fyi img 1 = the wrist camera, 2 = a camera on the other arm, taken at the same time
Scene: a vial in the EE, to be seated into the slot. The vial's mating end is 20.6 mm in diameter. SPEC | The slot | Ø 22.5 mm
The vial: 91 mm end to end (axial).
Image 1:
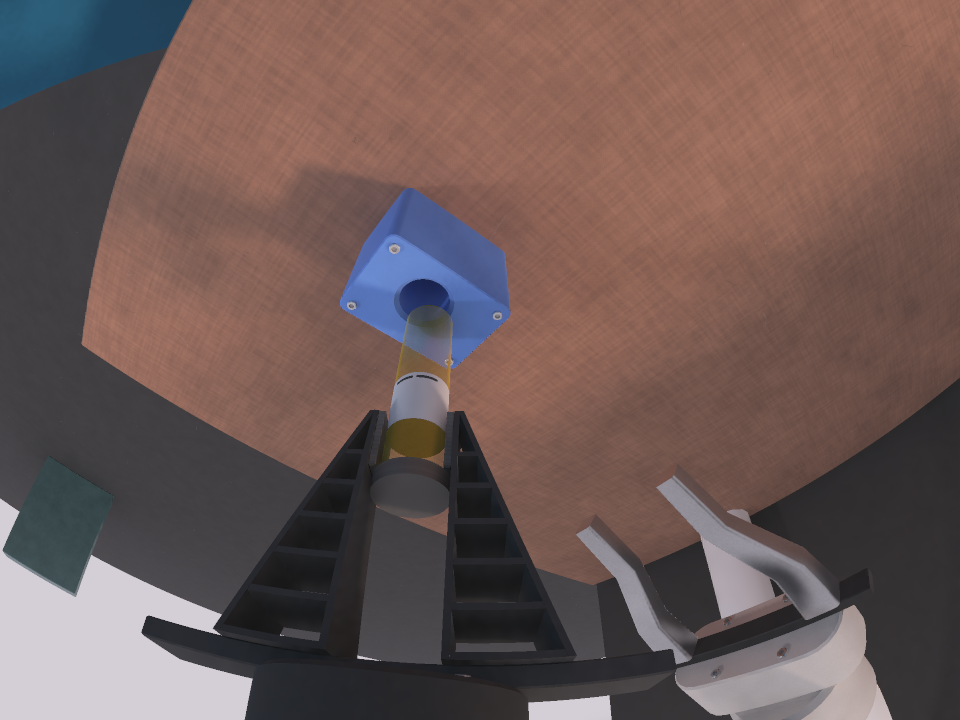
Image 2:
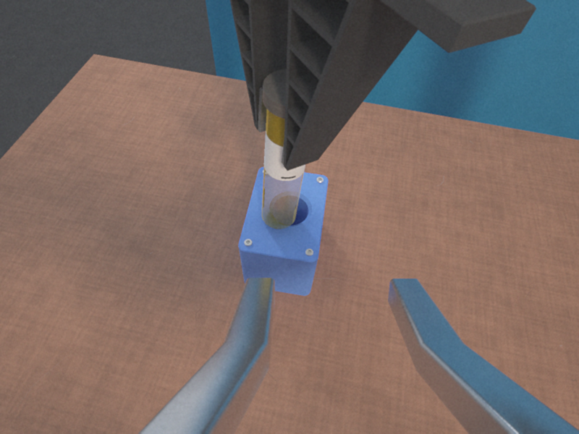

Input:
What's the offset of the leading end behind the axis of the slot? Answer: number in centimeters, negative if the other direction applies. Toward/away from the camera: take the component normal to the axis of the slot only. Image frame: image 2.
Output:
-0.69
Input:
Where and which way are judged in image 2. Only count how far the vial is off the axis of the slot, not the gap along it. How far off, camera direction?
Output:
6.9 mm too close to the camera.
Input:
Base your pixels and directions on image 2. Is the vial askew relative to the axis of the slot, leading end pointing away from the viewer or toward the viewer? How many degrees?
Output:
1.1 degrees toward
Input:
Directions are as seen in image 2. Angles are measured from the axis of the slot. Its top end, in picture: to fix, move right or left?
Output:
left
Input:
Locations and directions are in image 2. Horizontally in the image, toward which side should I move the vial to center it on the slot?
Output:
The right.
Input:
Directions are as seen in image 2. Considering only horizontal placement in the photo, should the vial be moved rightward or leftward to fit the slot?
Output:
It should be moved rightward.
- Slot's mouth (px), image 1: (423, 303)
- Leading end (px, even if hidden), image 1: (429, 323)
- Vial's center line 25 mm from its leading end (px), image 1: (425, 358)
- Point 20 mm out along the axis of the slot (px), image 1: (419, 332)
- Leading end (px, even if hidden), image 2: (278, 215)
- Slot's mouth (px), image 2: (290, 208)
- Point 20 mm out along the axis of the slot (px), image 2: (292, 188)
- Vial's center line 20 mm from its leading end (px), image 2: (280, 195)
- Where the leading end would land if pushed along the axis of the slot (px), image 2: (278, 216)
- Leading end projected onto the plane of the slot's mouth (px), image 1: (430, 321)
